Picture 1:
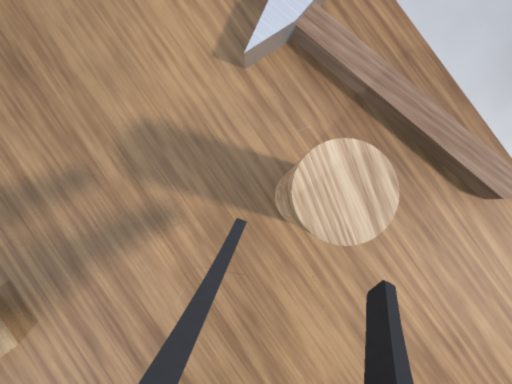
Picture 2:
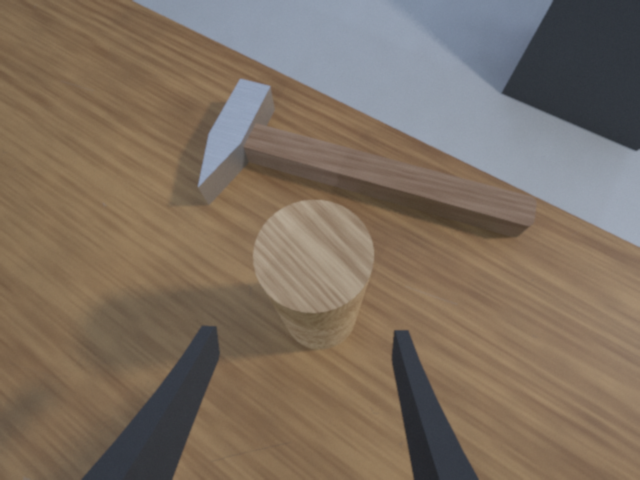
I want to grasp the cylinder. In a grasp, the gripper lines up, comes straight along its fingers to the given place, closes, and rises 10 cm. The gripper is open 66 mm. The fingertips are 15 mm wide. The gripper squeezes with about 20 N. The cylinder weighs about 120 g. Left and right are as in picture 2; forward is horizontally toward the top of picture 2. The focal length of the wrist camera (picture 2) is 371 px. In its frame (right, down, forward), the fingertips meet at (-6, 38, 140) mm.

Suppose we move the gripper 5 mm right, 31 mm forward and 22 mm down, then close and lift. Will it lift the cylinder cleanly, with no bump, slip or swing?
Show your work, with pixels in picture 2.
Open fingertips: (249, 278) and (390, 280)
Their height above the table: 84 mm
Way in: clear.
The fingers overlap it by 35 mm from their tips.
Width at the pads: 47 mm
Once gripped, the pads press on it head-on.
Weight: about 120 g
Center of mass: (317, 290)
The pads can hold that.
Answer: Yes

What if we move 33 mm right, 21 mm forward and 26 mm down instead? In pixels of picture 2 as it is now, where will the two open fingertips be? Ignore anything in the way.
(308, 301) and (452, 303)

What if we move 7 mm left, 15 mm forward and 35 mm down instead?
(228, 317) and (365, 320)

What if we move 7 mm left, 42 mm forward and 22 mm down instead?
(226, 256) and (364, 258)
